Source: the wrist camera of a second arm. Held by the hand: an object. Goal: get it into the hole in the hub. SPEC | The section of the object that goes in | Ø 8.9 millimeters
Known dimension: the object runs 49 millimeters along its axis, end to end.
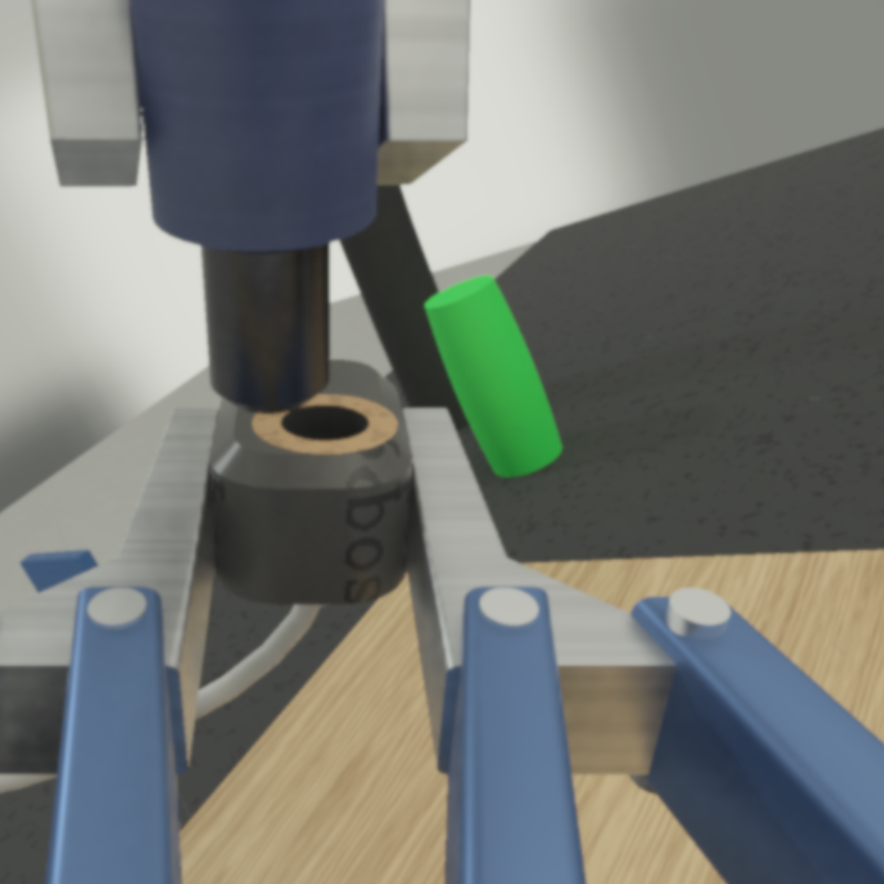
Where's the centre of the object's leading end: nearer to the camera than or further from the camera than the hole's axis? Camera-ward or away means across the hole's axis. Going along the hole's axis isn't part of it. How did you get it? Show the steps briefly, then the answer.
Leading end at (270, 393), hole at (324, 422)
Gap along the axis ≈ 13.9 mm
Pushed straight in, it lands at (272, 551)
Its miss has a component of 127.3 px nearer to the camera
Scale that way ≈ 4.98 px/mm
Offset = 127.3 / 4.98 = 25.6 mm
Final answer: nearer
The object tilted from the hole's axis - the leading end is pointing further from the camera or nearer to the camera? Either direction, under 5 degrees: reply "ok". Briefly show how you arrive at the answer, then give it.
If it were straight, the object would be seen about 68° from end-on
It's seen about 61° from end-on
Its rear end leans 68 - 61 = 7° nearer to the camera, so its leading end points further from the camera
Final answer: further
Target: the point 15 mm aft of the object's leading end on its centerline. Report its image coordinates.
(263, 195)
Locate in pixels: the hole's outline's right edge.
(369, 422)
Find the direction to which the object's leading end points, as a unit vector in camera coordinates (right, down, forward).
[0.01, 0.84, 0.55]
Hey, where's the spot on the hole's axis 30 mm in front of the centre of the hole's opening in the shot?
(327, 121)
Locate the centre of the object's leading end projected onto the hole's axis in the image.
(326, 293)
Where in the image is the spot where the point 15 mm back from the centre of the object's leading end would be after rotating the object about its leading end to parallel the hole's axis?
(266, 188)
